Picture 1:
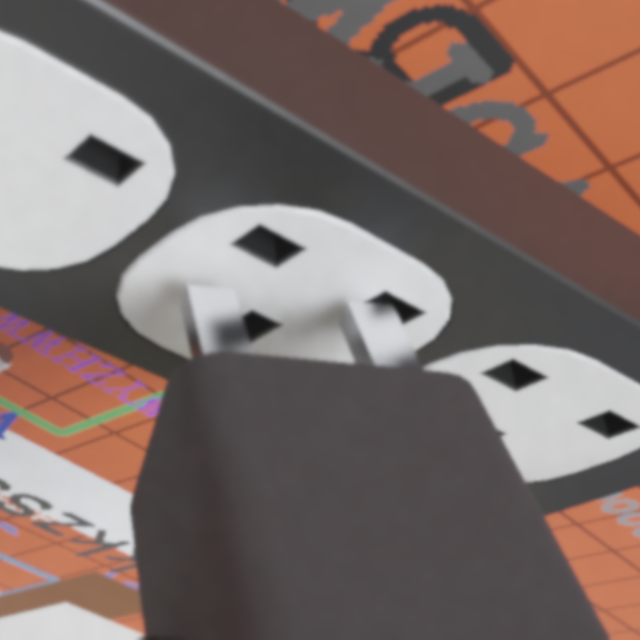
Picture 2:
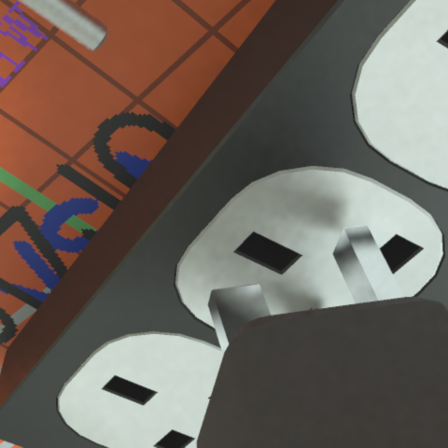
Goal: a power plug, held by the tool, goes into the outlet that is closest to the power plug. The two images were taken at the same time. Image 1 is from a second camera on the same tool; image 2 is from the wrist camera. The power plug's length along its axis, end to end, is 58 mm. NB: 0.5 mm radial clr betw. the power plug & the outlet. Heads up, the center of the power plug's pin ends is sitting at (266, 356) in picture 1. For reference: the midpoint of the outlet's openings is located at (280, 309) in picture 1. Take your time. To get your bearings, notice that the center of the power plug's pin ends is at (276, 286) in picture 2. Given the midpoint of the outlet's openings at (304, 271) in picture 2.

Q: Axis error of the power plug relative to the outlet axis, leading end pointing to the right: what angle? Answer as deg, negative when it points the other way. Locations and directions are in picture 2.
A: -15.2

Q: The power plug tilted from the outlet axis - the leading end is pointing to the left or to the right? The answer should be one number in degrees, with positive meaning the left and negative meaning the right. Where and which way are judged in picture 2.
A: 15.2

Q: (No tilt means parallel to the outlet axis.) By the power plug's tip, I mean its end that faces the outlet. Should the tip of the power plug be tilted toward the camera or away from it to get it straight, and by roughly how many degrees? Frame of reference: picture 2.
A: Away from the camera, 9.7°

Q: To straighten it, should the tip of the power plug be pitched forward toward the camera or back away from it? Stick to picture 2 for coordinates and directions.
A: The tip should be pitched back away from the camera.

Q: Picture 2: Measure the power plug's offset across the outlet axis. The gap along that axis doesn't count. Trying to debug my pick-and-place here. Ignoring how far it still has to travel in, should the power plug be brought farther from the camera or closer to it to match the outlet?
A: Farther

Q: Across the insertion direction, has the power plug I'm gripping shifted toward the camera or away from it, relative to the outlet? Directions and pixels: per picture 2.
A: It has shifted toward the camera.

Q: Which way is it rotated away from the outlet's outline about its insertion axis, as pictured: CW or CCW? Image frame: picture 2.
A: CCW
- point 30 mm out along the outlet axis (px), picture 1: (293, 525)
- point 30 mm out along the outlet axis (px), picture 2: (320, 431)
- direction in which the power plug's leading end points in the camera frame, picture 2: [-0.22, -0.71, 0.66]
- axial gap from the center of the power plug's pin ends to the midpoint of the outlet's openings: 0.0046 m
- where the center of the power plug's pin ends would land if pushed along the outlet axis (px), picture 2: (275, 265)
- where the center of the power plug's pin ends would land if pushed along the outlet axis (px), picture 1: (265, 327)
